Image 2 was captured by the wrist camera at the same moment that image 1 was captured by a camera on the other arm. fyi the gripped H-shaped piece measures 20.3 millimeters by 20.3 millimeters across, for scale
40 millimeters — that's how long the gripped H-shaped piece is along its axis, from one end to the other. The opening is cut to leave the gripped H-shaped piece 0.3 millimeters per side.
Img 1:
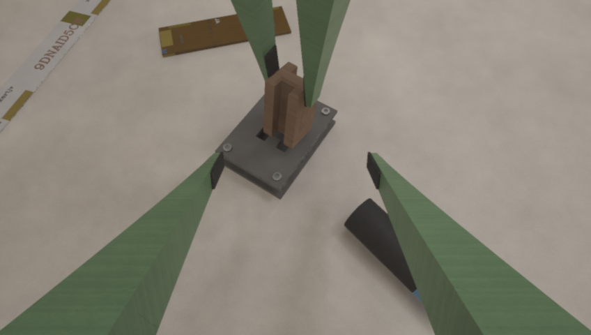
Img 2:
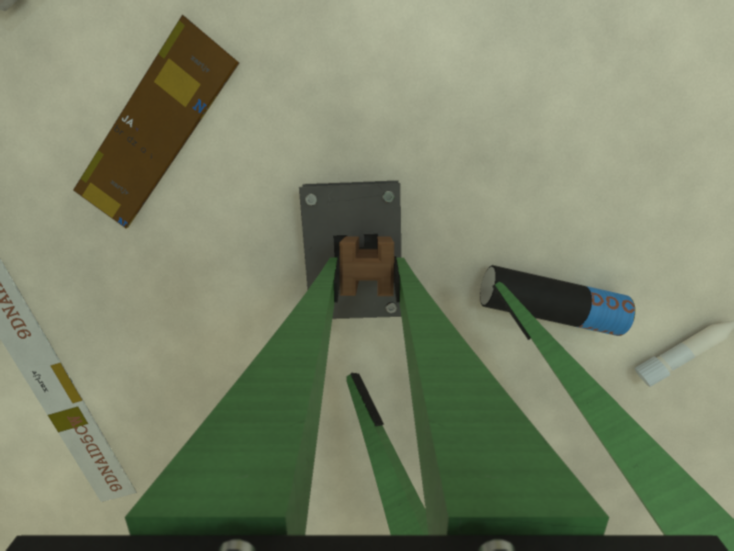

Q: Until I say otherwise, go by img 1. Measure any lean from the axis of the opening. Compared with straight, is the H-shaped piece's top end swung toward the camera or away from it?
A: The top end is swung away from the camera.

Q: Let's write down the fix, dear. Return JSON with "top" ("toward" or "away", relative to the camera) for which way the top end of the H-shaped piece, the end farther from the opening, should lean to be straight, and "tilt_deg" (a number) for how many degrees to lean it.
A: {"top": "toward", "tilt_deg": 8}

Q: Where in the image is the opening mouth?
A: x=279, y=131

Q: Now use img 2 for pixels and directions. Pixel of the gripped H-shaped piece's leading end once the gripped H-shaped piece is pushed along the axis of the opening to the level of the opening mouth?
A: x=368, y=255

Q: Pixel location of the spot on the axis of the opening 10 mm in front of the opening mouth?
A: x=356, y=262

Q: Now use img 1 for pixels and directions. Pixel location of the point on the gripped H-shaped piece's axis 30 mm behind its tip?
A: x=291, y=92

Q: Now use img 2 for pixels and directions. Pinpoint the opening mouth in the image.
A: x=356, y=256

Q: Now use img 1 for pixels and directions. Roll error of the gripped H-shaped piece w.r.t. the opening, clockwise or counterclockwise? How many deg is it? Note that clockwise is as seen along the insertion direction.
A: Clockwise, 2 degrees

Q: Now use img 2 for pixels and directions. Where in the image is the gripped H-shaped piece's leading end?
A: x=368, y=258

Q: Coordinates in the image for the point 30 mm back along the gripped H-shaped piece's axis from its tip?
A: x=367, y=266

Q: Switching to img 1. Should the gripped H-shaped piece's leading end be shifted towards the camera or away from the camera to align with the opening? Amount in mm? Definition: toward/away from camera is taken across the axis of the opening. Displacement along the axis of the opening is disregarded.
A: Away, 3.1 mm

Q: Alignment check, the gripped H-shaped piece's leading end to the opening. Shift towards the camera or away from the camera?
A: Away

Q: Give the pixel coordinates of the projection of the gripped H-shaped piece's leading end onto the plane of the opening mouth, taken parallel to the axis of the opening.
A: x=287, y=135

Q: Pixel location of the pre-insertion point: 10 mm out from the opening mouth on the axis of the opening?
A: x=279, y=122

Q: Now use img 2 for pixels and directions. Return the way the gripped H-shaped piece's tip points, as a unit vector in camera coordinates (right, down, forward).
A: [0.02, -0.15, 0.99]

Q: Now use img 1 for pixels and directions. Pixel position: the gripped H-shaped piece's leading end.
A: x=287, y=131

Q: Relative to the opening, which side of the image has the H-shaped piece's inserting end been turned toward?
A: Left

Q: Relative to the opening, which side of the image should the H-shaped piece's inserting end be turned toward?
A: Right
